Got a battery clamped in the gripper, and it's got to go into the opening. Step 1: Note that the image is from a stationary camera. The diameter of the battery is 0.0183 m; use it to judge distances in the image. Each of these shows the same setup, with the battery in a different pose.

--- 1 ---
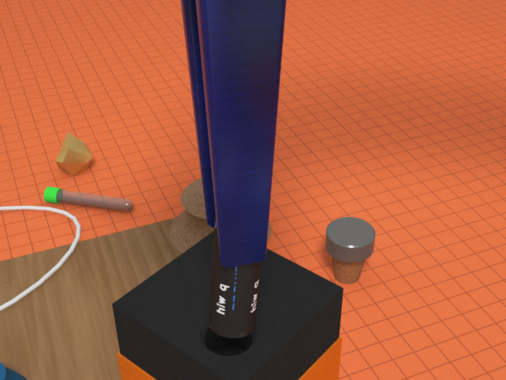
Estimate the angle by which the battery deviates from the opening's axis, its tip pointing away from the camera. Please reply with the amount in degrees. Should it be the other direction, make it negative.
-10

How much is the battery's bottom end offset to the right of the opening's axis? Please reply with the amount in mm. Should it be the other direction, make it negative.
1

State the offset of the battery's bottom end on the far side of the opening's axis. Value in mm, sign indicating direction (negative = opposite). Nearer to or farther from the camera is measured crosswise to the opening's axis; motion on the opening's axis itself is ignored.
-7
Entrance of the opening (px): (228, 334)
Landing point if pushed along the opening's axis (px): (232, 347)

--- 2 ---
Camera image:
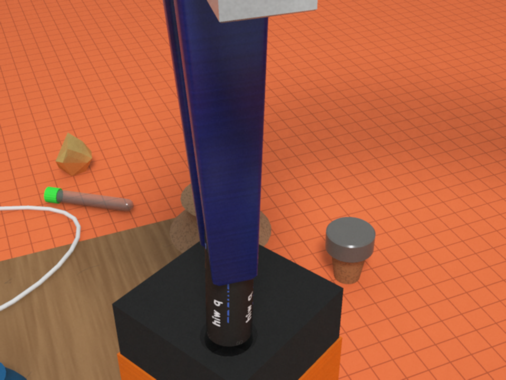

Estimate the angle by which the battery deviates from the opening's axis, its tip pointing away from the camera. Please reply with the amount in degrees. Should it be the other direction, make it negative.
-1

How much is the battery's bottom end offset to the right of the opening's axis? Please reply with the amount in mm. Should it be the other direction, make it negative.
0

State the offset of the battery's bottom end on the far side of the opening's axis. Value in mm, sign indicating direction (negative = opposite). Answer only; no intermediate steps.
-3
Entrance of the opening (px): (228, 334)
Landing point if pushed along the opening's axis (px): (229, 341)

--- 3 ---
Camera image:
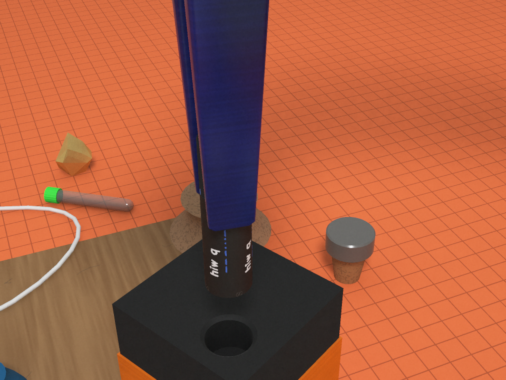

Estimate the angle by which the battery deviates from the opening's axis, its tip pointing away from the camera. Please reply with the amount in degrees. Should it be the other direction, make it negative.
0

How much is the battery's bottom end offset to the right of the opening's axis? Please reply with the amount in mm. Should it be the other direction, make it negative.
1

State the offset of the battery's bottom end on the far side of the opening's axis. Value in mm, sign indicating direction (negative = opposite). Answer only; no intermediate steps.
0
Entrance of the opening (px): (228, 334)
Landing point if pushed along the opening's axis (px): (230, 335)

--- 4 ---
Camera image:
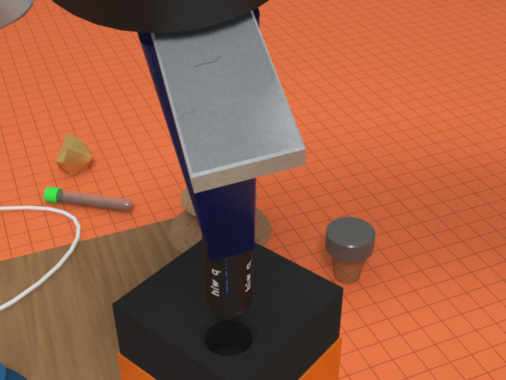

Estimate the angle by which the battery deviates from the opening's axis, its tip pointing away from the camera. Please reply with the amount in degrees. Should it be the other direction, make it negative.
0

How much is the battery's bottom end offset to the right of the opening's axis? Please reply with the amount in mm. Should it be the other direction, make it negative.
1

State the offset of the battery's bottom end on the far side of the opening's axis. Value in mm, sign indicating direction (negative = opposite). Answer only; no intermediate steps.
0
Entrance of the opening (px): (228, 334)
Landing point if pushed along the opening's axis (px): (230, 334)

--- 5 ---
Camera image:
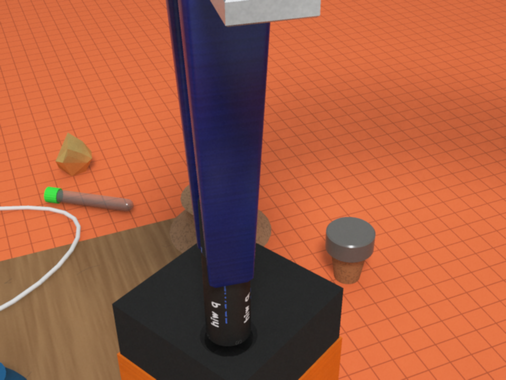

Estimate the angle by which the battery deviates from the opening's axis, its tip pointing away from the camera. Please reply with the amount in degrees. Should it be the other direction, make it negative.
0

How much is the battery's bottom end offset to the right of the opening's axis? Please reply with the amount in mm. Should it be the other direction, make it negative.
0

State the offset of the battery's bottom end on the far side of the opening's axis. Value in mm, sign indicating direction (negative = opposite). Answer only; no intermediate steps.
0
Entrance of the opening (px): (228, 334)
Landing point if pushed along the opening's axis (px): (228, 334)

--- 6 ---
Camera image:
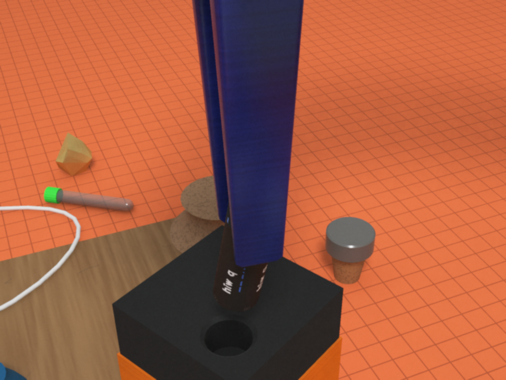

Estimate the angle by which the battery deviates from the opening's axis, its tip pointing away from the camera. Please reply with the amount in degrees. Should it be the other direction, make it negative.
11

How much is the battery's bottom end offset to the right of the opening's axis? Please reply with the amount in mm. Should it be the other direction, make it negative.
4

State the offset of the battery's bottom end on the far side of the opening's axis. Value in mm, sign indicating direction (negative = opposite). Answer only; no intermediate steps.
1
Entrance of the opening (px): (228, 334)
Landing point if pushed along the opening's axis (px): (237, 333)

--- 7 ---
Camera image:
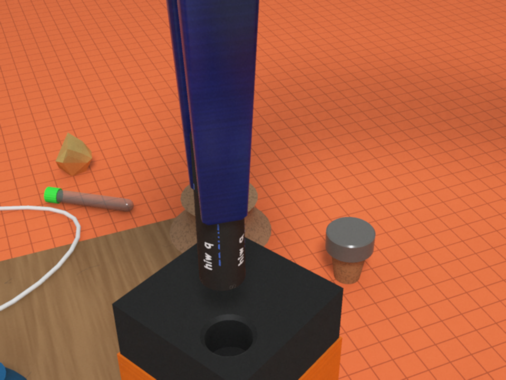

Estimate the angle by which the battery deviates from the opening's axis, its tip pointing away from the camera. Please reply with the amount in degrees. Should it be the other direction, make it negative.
0

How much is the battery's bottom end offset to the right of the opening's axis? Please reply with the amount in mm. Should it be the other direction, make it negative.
-2

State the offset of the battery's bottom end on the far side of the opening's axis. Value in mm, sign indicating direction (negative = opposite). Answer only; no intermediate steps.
7
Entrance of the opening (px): (228, 334)
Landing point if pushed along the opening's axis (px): (224, 323)

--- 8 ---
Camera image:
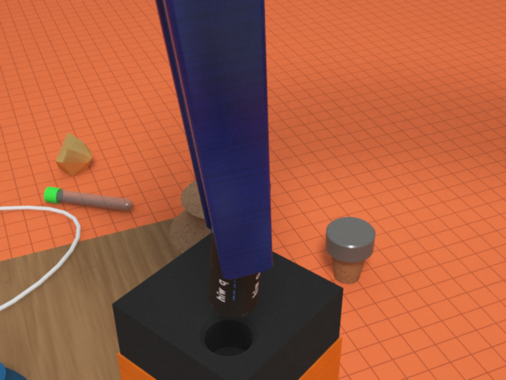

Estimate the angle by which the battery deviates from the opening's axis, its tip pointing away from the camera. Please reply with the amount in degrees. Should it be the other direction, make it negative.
14

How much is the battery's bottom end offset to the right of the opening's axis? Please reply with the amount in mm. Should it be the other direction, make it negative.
2

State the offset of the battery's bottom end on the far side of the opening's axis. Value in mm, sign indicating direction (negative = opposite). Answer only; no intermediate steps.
-8
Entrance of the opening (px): (228, 334)
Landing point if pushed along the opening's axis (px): (235, 349)
